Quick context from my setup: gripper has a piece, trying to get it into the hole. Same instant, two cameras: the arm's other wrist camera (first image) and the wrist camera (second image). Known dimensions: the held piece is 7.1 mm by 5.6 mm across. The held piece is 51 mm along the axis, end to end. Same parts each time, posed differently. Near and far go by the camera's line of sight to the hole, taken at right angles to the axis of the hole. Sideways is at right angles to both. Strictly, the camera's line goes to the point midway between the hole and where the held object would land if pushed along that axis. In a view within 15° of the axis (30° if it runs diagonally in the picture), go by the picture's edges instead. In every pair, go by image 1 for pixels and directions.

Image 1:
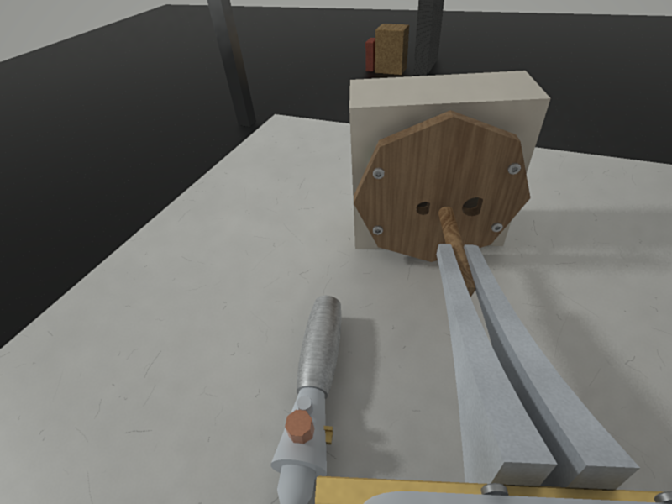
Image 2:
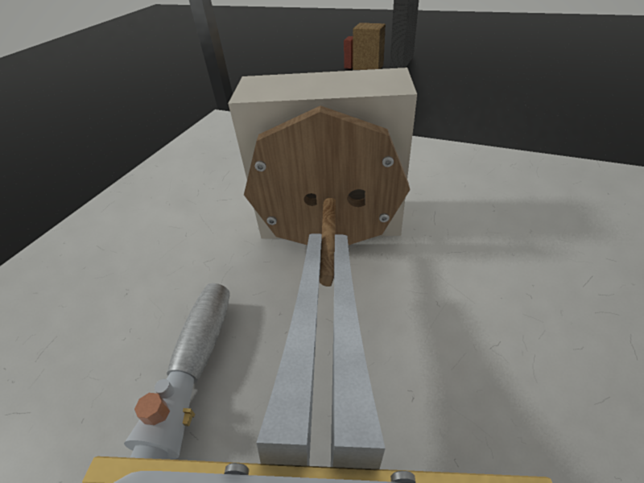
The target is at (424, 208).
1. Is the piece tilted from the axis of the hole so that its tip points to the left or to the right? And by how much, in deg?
0 degrees

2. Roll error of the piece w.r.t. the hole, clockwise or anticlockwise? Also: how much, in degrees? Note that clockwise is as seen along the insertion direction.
15 degrees clockwise

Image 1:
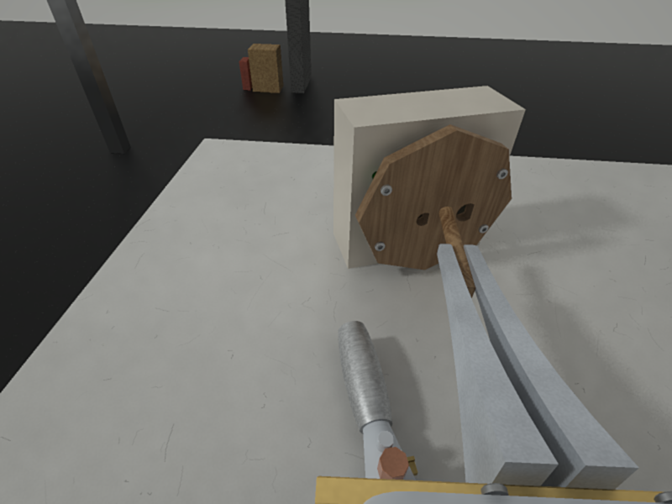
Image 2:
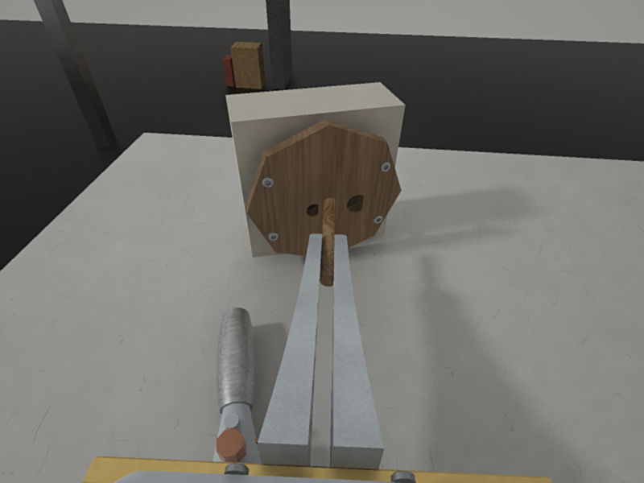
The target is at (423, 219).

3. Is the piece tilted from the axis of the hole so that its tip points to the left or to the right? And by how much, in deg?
15 degrees right

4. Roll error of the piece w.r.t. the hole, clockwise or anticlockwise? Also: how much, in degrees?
0 degrees
